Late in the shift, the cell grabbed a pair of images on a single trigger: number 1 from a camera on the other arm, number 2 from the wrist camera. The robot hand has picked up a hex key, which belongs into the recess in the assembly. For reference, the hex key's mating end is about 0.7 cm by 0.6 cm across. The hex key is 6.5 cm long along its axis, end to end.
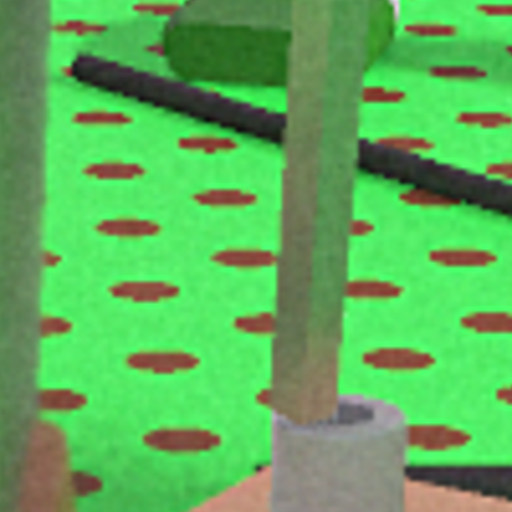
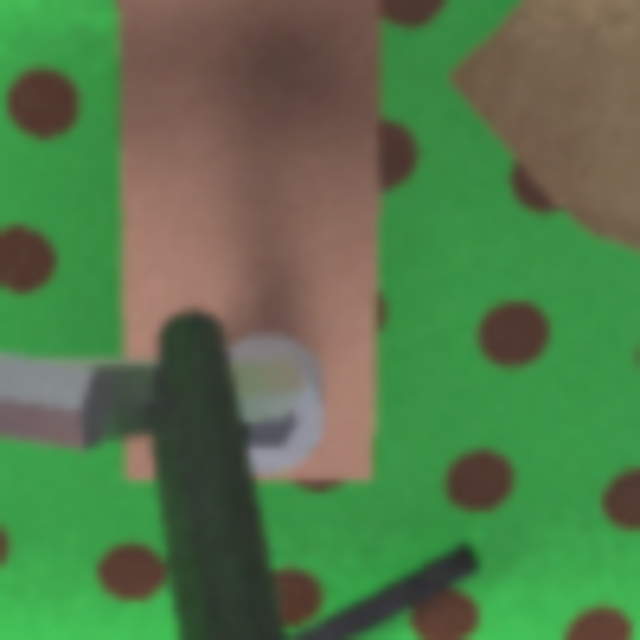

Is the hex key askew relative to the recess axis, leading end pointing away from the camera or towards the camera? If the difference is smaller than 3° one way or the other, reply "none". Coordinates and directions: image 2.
away
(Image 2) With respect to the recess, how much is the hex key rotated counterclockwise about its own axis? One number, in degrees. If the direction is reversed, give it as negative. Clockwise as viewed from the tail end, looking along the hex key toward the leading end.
-4
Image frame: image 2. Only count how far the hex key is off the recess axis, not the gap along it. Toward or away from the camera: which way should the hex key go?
Away from the camera
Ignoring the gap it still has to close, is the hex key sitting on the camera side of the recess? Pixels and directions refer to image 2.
Yes
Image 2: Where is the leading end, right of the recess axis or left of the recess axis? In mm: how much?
right, 0.7 mm
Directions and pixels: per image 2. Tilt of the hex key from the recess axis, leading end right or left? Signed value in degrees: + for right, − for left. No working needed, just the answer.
15
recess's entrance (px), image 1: (339, 413)
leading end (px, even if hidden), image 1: (303, 401)
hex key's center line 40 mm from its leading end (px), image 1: (329, 35)
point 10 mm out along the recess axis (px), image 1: (342, 304)
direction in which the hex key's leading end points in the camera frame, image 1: [-0.08, 0.55, 0.83]
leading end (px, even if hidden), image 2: (274, 386)
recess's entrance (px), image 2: (264, 422)
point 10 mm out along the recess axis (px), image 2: (261, 463)
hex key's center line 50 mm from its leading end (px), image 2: (105, 399)
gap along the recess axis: 2.3 mm
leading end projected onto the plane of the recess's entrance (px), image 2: (274, 377)
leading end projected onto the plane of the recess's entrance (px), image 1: (302, 426)
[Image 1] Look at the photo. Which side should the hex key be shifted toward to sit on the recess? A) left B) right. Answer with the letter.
B
